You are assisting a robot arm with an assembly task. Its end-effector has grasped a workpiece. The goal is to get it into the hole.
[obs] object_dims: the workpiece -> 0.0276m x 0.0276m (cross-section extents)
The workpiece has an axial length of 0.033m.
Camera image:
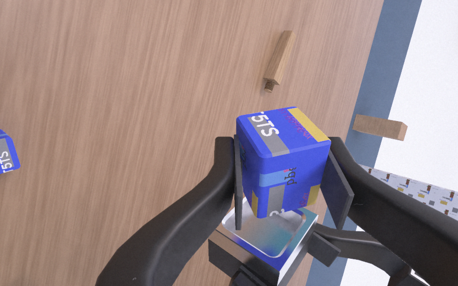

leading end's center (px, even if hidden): (273, 188)
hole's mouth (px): (264, 219)
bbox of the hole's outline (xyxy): [221, 189, 305, 257]
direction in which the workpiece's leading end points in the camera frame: [0.01, 0.80, 0.60]
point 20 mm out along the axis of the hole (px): (268, 189)
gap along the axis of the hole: 23 mm
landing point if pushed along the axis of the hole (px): (268, 223)
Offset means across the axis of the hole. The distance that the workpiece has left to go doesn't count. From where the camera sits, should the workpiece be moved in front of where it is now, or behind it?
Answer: behind
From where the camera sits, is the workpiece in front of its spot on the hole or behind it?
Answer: in front
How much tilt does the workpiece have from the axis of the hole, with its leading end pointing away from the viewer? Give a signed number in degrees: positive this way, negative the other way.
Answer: 3
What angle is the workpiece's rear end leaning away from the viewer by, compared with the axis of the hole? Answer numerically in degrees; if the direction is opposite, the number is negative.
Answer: -3
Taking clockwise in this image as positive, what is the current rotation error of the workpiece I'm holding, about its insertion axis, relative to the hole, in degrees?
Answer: +35°
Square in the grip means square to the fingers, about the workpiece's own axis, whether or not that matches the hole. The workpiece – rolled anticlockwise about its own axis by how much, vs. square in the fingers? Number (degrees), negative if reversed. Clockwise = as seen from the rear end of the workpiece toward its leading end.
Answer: 17
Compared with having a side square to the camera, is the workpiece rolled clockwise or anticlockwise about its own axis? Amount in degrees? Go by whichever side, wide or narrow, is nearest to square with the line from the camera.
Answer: 29° anticlockwise
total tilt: 3°
